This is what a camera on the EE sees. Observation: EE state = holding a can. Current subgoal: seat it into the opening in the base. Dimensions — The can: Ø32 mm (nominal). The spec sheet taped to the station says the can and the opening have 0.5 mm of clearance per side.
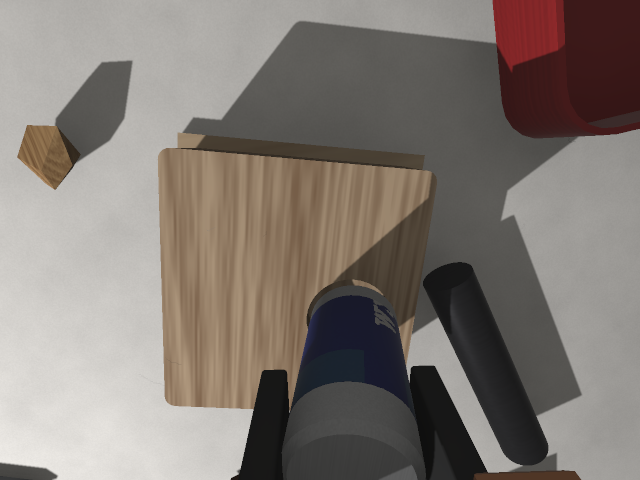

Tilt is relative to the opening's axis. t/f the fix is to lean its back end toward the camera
true
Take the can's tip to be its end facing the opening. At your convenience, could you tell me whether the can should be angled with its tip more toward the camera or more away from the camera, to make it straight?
Away
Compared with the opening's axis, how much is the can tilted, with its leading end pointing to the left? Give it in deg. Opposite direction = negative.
-9
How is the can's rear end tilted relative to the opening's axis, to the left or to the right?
left
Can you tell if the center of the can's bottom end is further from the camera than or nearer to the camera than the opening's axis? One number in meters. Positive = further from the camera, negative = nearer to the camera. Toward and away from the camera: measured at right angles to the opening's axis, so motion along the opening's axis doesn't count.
-0.0011
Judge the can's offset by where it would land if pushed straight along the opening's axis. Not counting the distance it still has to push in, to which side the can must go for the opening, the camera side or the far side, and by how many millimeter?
To the far side, 1.1 mm.
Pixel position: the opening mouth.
(349, 319)
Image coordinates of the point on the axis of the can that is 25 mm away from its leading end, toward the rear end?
(352, 366)
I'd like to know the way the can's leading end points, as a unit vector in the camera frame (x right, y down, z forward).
[0.09, -0.35, 0.93]
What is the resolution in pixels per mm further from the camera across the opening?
2.3
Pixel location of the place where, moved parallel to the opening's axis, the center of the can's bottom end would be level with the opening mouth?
(352, 315)
